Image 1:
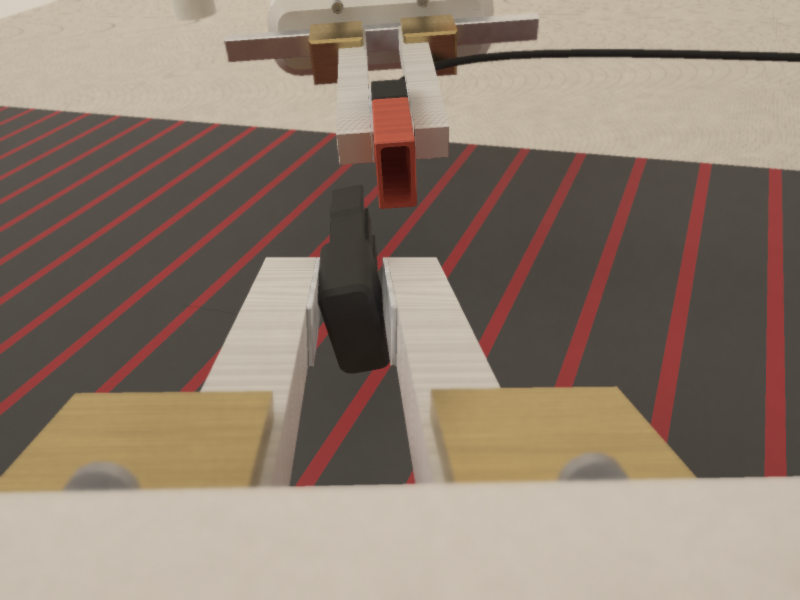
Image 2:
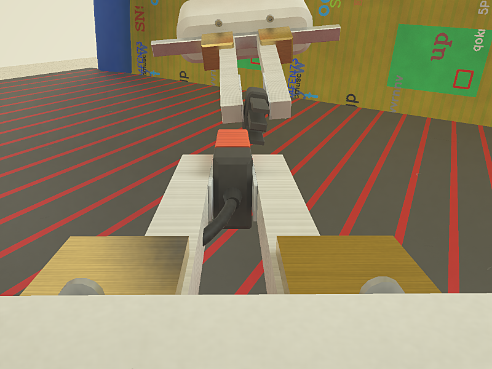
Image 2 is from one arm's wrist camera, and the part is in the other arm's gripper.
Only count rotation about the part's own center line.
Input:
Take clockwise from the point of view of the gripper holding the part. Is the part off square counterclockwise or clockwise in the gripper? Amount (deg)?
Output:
counterclockwise, 13°
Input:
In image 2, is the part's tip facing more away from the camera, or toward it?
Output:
toward
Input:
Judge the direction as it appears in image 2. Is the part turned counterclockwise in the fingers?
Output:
no
